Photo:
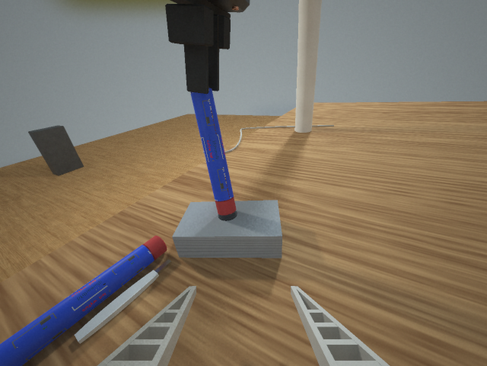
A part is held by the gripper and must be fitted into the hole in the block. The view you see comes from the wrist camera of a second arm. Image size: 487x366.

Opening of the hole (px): x=227, y=214
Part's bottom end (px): x=227, y=211
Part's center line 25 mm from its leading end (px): x=222, y=187
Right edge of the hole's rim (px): x=237, y=213
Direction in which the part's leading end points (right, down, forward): [0.18, 0.96, 0.23]
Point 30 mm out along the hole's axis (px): x=223, y=188
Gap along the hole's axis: 3.3 mm
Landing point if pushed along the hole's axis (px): x=227, y=214
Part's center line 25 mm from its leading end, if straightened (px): x=224, y=190
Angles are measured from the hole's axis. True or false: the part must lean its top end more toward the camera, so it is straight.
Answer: True
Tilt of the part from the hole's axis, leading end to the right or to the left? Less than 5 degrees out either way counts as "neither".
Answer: neither
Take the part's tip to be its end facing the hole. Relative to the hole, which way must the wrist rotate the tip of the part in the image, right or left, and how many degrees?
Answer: Left, 4 degrees
